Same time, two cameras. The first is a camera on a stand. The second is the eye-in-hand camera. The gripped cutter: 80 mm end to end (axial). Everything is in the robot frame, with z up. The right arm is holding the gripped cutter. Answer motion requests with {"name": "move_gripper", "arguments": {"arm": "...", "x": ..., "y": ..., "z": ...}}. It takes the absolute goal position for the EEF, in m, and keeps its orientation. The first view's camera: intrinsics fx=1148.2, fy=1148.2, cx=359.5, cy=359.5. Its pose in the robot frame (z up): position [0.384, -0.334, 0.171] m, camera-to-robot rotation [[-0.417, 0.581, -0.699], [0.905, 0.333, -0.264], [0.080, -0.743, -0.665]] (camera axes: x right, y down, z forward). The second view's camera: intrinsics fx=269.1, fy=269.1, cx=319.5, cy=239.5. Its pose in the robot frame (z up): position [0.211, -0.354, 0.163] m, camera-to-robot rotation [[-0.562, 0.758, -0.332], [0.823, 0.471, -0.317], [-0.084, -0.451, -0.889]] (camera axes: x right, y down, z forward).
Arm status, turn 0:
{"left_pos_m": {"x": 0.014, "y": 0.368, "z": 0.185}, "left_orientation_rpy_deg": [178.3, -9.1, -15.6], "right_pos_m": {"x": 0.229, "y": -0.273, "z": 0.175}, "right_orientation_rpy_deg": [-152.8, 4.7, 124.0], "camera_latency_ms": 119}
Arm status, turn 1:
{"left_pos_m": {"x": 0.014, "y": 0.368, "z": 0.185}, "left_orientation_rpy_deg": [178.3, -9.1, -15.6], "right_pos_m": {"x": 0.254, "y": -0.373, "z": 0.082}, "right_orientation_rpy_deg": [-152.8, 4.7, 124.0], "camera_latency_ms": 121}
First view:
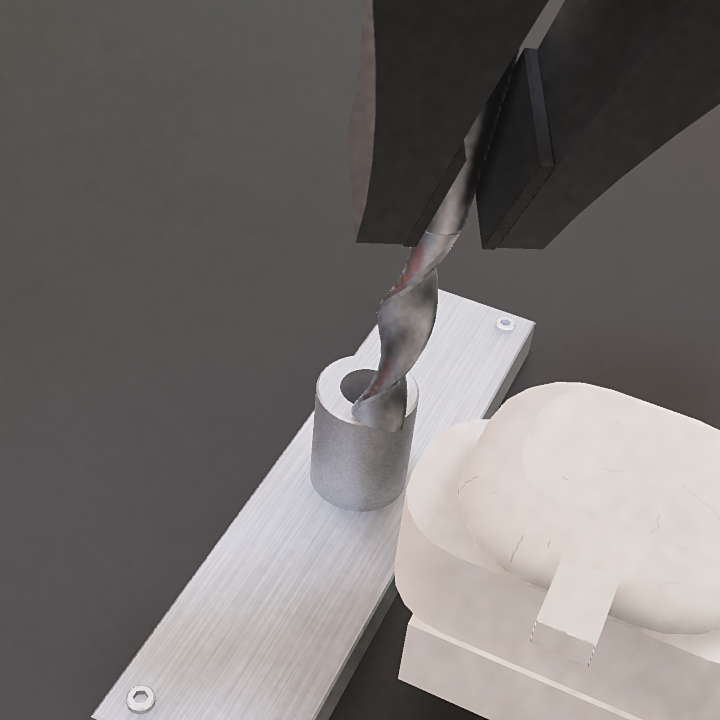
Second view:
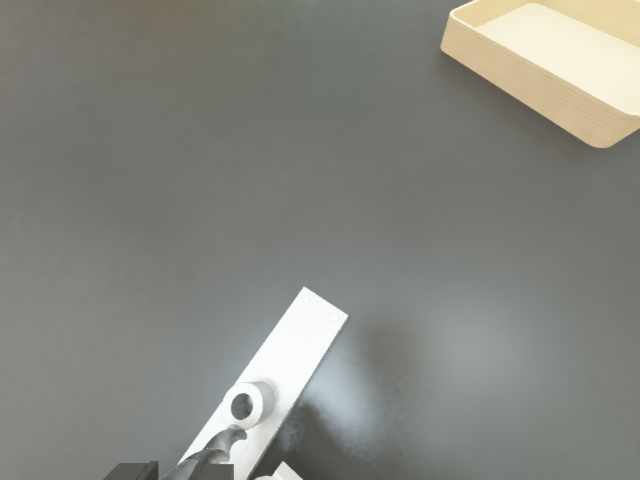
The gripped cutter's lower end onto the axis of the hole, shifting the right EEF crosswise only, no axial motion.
{"name": "move_gripper", "arguments": {"arm": "right", "x": 0.247, "y": -0.378, "z": 0.082}}
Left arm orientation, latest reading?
[178.3, -9.1, -15.6]
